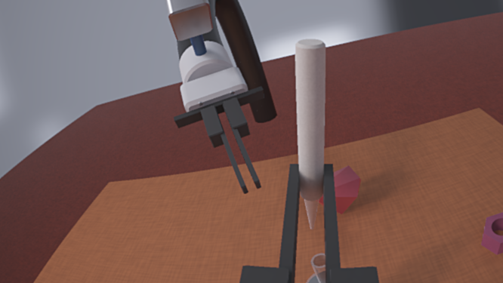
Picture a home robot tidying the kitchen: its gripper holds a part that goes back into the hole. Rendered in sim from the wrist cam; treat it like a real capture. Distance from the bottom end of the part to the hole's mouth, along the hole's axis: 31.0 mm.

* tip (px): [312, 228]
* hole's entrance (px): [320, 260]
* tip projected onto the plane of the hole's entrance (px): [323, 259]
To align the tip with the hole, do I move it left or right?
left
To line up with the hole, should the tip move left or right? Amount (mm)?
1.7 mm left
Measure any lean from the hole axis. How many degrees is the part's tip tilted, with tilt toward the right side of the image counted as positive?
-10.7°
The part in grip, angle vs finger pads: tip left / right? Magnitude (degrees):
0.0 deg
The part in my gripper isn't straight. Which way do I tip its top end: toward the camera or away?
Away from the camera.
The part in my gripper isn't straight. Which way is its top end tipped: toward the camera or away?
Toward the camera.
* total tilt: 13.1 deg
